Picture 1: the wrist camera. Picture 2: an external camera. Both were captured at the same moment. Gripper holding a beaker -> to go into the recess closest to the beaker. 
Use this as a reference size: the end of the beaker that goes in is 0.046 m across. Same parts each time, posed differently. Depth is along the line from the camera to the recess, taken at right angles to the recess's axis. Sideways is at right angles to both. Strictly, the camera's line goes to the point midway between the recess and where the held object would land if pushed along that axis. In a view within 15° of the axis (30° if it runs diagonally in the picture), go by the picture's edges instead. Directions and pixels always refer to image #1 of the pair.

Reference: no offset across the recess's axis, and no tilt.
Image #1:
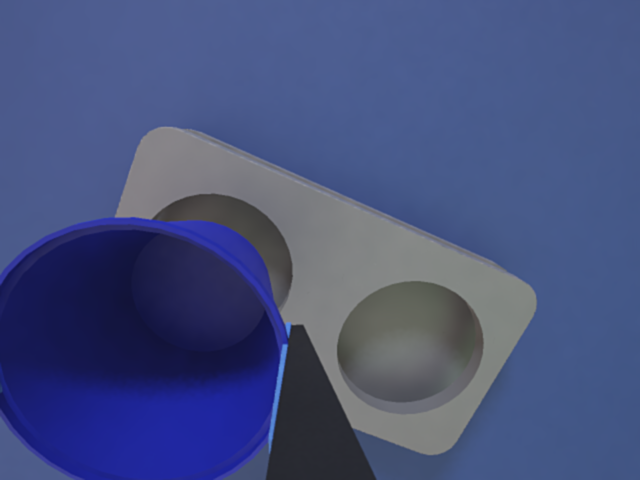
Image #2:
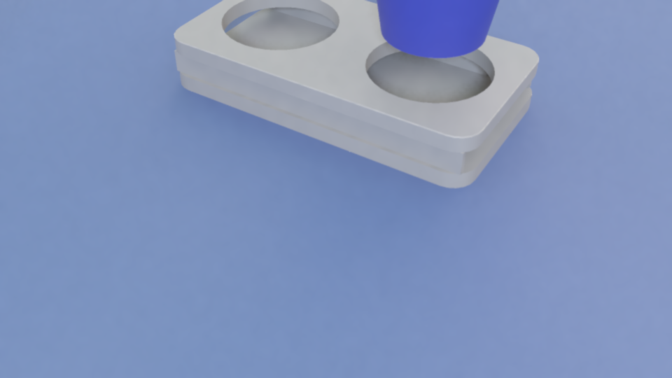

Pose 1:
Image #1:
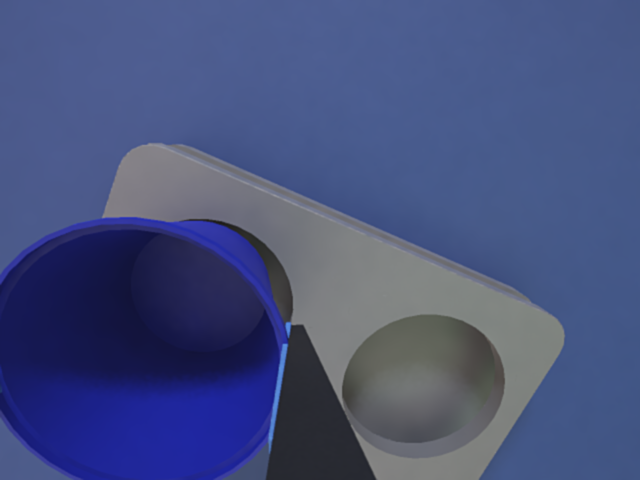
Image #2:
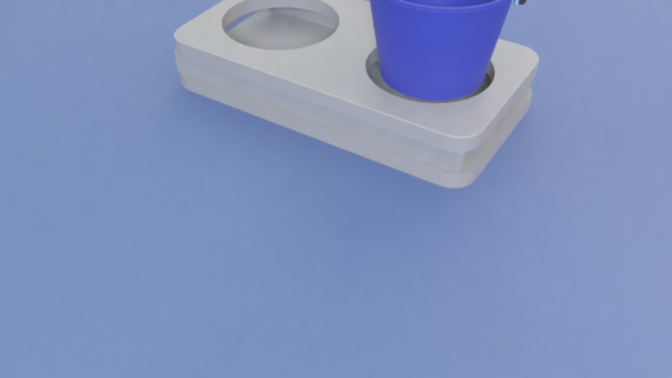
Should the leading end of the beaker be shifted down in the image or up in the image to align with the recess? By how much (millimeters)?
5.8 mm down
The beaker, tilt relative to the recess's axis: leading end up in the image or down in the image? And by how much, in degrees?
0°
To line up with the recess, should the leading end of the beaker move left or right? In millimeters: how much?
1.1 mm right
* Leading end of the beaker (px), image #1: (200,289)
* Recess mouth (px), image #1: (205,304)
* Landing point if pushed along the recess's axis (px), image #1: (201,288)

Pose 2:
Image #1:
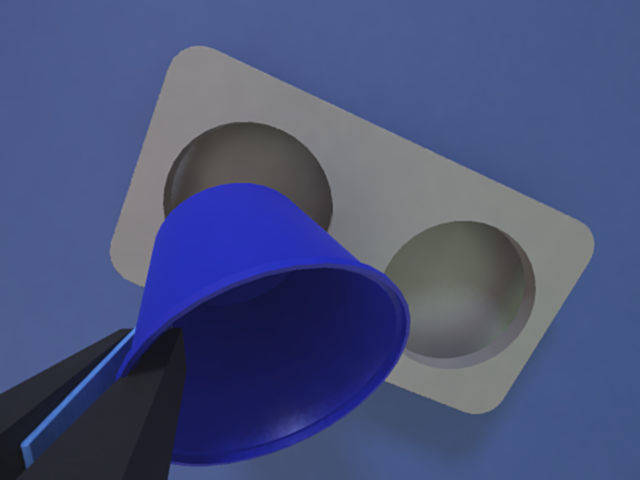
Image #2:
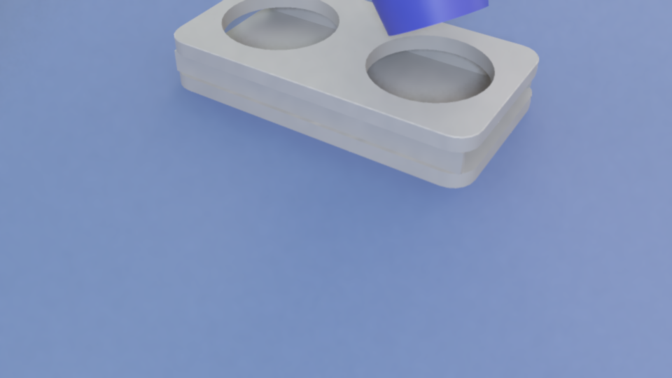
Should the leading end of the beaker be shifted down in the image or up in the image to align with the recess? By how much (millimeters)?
9.5 mm up
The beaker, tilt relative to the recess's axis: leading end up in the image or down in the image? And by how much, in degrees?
23° up
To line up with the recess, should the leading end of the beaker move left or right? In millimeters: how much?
1.7 mm right
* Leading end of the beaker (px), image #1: (234,250)
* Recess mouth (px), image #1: (248,209)
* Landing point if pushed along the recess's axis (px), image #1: (245,236)

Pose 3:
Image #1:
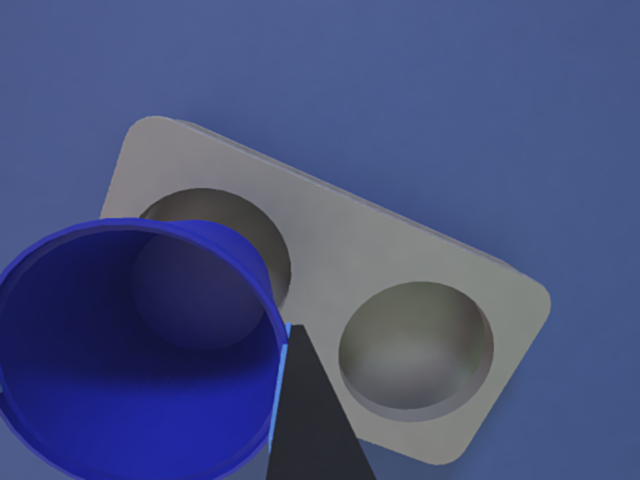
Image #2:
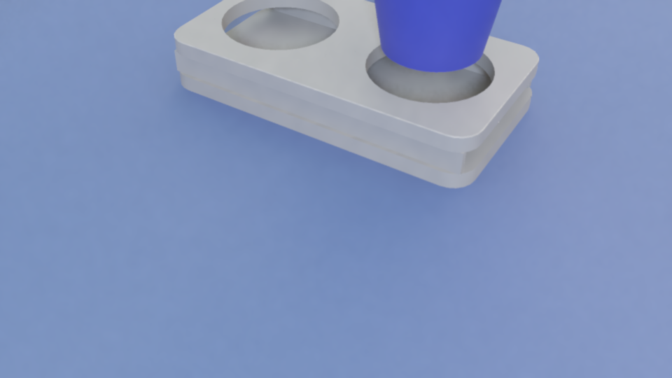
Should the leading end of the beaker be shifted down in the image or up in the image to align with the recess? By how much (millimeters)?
2.7 mm up
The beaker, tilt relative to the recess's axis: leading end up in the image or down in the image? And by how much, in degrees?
0°
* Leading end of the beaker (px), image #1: (200,288)
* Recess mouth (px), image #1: (207,271)
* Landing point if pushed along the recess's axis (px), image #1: (208,279)

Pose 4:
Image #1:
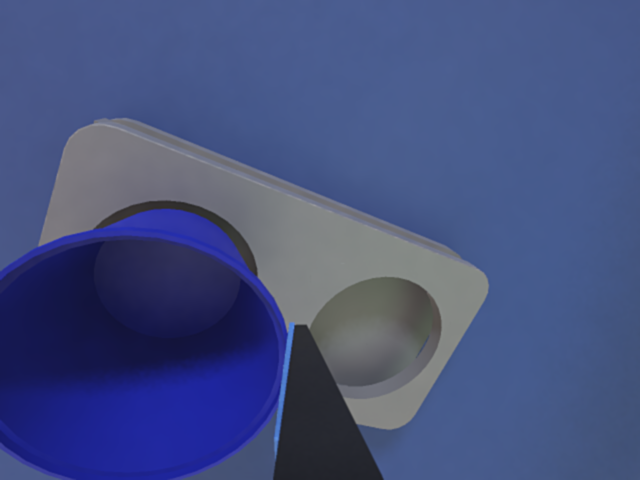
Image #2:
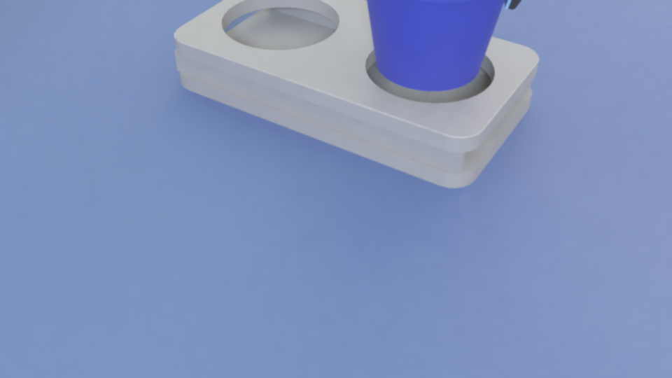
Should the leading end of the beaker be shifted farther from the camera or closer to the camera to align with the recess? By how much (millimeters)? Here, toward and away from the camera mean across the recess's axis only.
4.9 mm farther
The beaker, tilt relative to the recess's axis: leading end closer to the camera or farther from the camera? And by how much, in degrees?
0°
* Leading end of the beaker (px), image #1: (170,277)
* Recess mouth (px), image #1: (170,284)
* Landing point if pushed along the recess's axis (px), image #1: (172,271)

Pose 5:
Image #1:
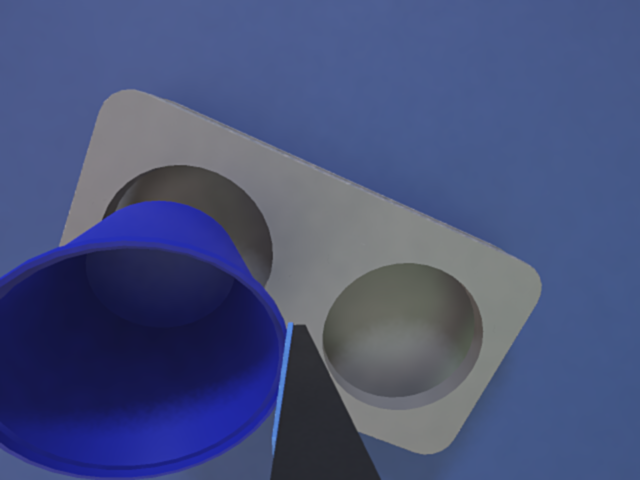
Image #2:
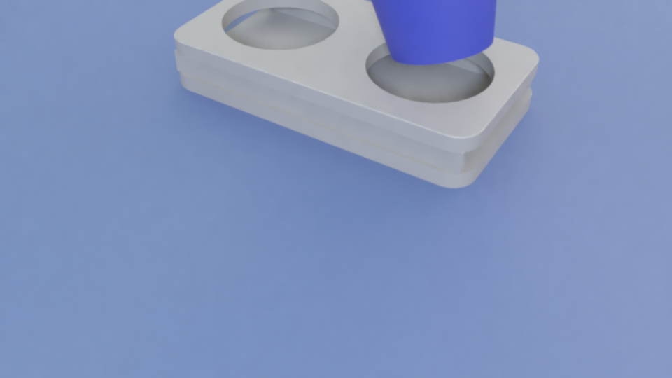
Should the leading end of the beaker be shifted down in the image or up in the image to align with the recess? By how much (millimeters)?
3.0 mm up
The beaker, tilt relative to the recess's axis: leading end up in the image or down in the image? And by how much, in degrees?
12° up
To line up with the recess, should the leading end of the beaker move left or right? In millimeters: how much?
4.3 mm right
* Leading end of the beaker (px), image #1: (164,269)
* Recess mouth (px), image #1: (186,252)
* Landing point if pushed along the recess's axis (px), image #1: (174,261)
